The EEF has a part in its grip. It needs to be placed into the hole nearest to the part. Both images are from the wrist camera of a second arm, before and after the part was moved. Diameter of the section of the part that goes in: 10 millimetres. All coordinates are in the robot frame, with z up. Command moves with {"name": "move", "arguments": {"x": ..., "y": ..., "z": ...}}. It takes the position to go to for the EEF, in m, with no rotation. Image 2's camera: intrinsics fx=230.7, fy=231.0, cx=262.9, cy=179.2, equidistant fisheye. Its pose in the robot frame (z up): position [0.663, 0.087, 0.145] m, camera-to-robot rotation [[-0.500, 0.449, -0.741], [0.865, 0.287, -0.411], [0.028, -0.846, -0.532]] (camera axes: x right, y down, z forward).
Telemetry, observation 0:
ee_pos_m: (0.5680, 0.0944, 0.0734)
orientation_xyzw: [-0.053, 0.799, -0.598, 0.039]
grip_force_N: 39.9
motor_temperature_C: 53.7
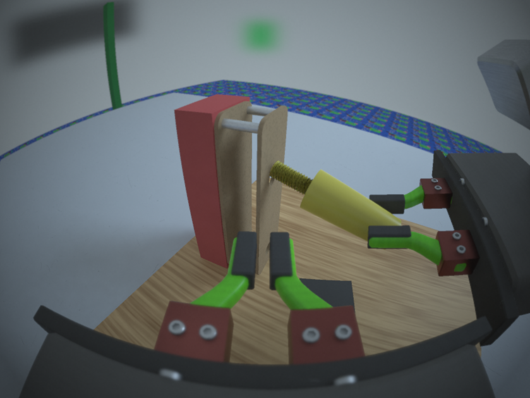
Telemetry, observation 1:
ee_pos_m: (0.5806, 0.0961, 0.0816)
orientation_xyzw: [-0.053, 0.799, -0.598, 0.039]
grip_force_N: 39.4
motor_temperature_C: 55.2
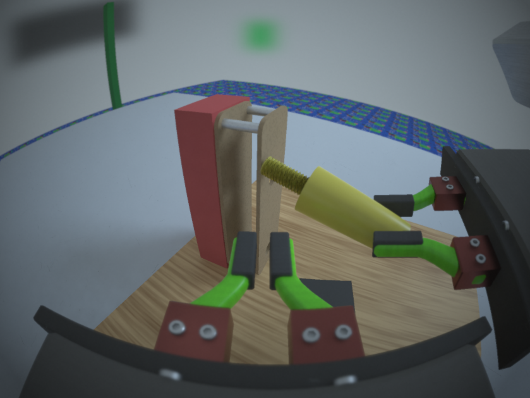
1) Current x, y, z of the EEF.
(0.5806, 0.0961, 0.0816)
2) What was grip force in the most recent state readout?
39.4 N
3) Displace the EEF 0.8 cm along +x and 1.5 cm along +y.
{"name": "move", "arguments": {"x": 0.5886, "y": 0.1111, "z": 0.0816}}
